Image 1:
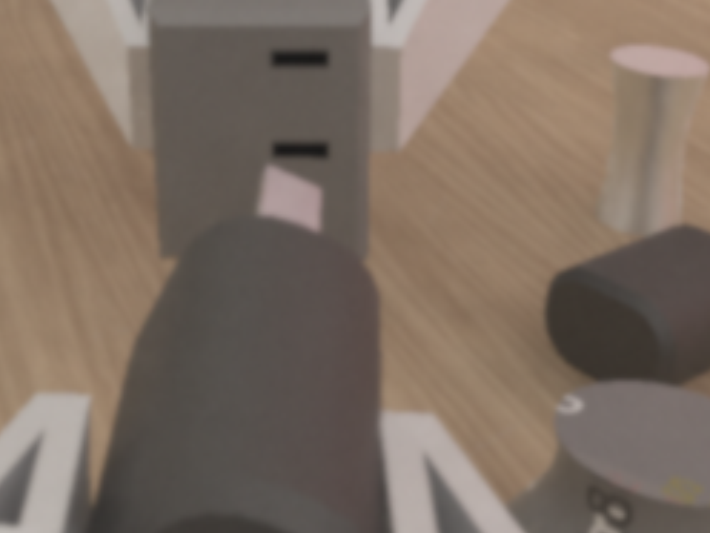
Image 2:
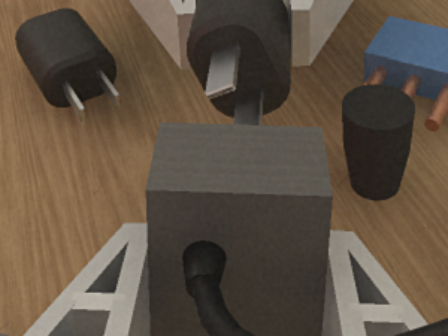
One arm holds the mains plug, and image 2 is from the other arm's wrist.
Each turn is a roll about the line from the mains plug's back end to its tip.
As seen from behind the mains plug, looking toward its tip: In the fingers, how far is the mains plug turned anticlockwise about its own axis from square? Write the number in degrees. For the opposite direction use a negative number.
-23
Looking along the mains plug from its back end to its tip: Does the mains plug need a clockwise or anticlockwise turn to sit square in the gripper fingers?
Anticlockwise
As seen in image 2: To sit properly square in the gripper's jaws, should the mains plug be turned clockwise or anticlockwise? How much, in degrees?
23° clockwise
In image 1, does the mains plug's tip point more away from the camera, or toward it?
Away
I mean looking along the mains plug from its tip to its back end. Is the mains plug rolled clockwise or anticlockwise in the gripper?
Anticlockwise
